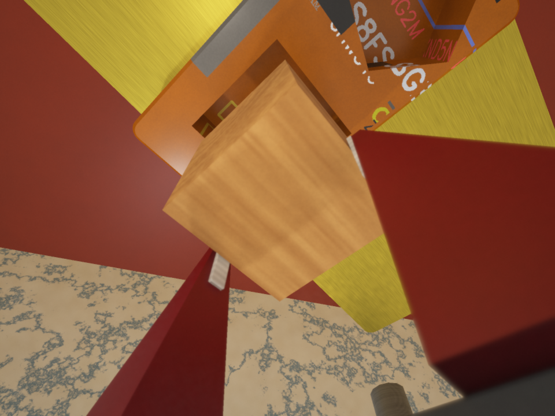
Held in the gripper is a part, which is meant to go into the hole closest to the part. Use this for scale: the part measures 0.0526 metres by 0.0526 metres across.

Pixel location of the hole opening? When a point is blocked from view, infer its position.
(272, 129)
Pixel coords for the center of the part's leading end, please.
(279, 144)
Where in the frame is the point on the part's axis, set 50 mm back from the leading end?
(284, 192)
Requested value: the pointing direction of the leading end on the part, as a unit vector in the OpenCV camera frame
[-0.03, -0.50, 0.86]
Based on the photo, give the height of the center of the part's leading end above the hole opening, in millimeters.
19.4 mm
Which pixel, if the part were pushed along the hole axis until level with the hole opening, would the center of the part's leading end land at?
(278, 132)
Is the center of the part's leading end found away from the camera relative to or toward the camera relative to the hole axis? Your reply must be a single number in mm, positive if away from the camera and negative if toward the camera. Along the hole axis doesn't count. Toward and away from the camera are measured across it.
1.9
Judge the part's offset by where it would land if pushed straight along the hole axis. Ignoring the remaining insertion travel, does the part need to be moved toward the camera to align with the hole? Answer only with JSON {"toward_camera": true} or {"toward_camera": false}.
{"toward_camera": true}
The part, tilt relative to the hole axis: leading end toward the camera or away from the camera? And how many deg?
0°
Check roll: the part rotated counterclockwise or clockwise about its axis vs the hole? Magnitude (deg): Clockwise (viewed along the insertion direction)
0°
